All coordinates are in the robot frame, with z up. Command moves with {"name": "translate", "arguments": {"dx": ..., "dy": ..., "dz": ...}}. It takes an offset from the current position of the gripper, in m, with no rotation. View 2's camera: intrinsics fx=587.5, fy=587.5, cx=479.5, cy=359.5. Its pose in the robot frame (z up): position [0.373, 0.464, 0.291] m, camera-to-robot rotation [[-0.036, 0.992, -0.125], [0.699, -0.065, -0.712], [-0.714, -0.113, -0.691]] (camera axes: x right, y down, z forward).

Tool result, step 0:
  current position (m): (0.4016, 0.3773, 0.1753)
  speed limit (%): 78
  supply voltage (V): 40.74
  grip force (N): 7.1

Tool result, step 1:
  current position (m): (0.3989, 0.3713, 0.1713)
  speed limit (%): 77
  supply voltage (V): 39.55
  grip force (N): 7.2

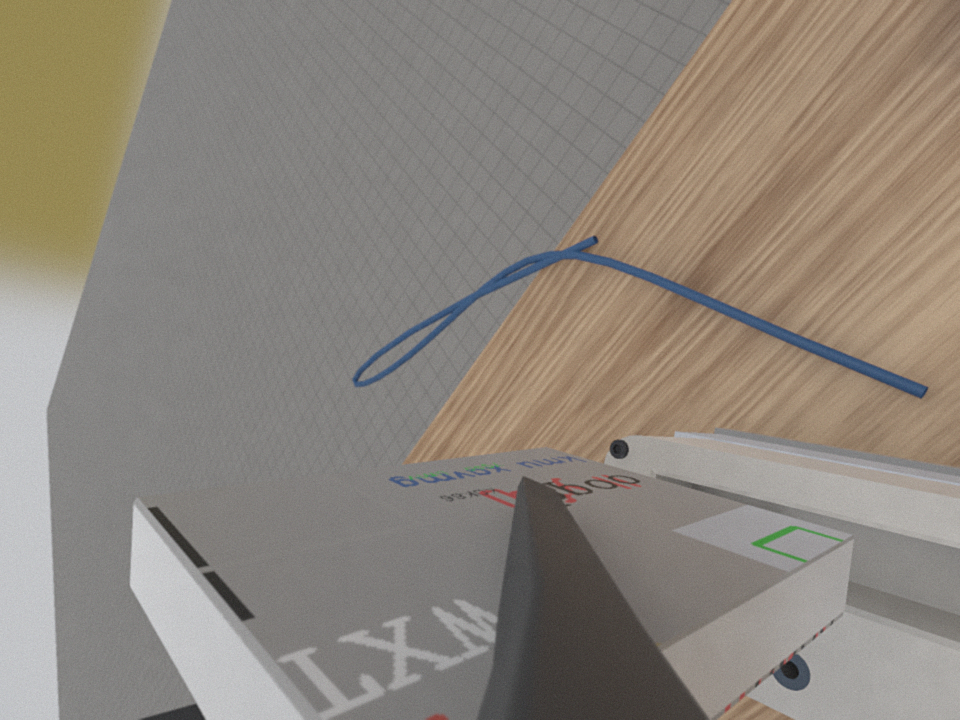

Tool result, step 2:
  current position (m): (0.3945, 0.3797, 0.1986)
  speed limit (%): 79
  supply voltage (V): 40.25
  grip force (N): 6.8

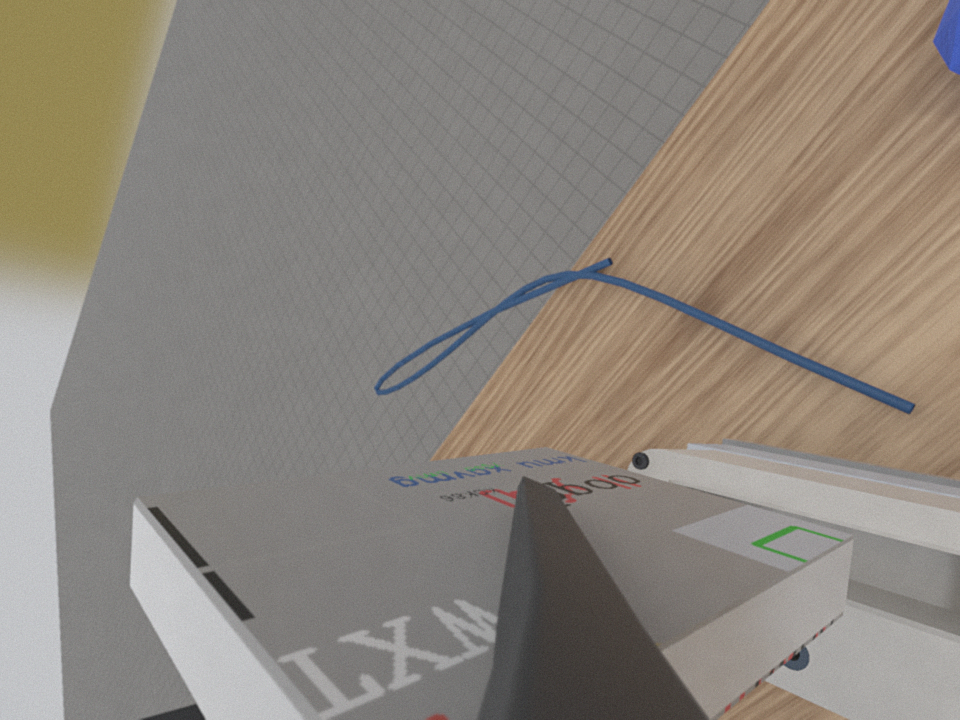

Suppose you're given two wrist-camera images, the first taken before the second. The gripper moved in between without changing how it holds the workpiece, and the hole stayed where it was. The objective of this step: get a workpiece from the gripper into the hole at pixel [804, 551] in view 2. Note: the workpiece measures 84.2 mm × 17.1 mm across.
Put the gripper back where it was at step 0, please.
{"name": "translate", "arguments": {"dx": 0.0071, "dy": -0.0024, "dz": -0.0233}}
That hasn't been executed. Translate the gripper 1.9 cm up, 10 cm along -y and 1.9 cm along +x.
{"name": "translate", "arguments": {"dx": 0.0190, "dy": -0.1000, "dz": 0.0190}}
